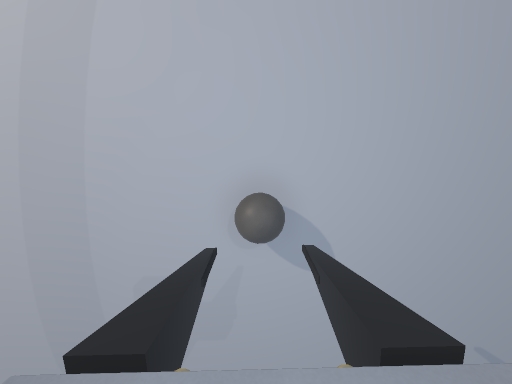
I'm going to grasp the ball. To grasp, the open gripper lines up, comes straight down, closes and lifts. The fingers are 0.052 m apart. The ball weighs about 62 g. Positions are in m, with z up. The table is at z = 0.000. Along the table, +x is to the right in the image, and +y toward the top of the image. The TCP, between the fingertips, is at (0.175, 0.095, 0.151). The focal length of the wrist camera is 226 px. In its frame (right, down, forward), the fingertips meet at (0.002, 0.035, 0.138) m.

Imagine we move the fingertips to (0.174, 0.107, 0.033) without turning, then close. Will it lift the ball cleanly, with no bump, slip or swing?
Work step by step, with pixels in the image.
Open fingertips: (234, 195) and (281, 193)
Their height above the table: 0.033 m
Way in: clear.
The fingers overlap it by 0.008 m from their tips.
They only catch its edge, so the first finger pushes it aside.
Answer: No.

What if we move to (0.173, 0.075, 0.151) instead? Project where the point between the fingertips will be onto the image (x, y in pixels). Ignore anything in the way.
(256, 279)
